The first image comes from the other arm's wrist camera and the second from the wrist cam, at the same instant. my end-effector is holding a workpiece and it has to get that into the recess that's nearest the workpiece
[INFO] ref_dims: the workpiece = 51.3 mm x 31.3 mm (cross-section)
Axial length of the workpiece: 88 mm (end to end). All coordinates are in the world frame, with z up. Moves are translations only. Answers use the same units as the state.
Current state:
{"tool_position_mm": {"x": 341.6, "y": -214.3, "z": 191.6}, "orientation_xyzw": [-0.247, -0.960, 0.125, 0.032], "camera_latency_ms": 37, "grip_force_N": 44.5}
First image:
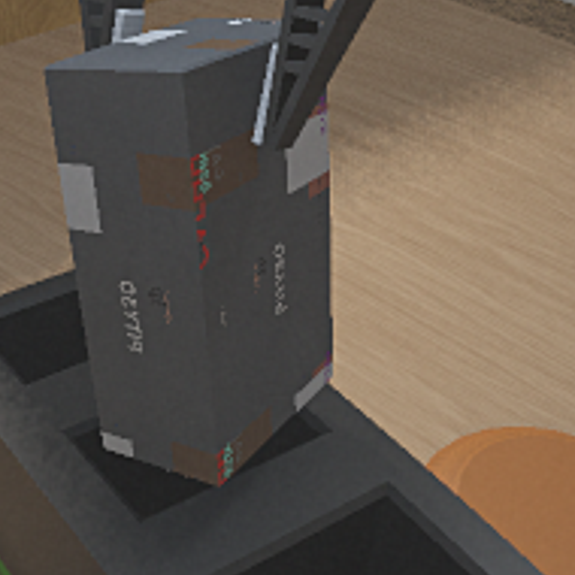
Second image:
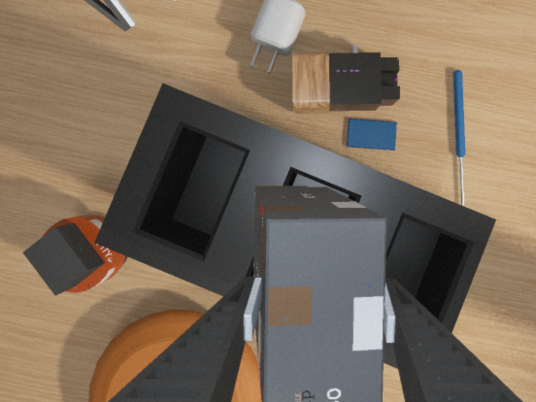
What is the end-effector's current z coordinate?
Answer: 191.6 mm
